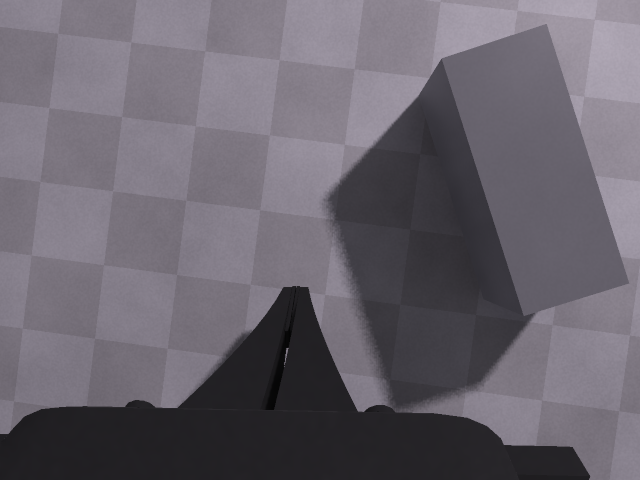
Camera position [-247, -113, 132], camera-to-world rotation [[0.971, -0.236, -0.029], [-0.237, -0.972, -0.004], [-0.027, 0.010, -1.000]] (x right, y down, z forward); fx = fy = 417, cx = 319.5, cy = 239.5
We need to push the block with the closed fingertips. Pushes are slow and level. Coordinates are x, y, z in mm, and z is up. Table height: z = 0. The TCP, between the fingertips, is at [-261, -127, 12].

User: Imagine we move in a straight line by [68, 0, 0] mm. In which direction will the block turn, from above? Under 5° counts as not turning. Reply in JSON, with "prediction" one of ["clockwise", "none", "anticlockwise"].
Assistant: {"prediction": "anticlockwise"}

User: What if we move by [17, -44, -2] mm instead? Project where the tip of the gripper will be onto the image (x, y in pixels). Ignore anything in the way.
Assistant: [387, 424]

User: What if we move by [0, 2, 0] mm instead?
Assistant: [294, 285]
